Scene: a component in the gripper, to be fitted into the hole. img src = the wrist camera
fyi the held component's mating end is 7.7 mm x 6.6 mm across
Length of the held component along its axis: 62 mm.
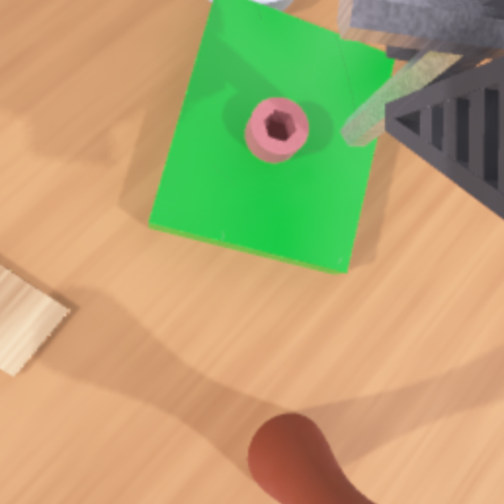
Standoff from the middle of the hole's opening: 11.1 mm
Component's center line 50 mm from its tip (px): (453, 52)
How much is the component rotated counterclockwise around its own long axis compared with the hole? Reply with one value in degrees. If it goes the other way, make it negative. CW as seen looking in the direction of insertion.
14.0
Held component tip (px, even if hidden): (354, 133)
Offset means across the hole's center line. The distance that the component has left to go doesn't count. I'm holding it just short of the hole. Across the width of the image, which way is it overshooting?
To the right.
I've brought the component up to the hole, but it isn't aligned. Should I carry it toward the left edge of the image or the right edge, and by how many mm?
The left edge, 15.6 mm
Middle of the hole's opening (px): (280, 125)
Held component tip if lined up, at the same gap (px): (289, 112)
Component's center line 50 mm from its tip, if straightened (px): (453, 52)
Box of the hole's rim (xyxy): [264, 109, 296, 141]
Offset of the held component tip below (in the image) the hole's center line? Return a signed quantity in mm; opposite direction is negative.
3.3
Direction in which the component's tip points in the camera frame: [-0.35, 0.10, 0.93]
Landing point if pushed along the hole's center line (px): (341, 144)
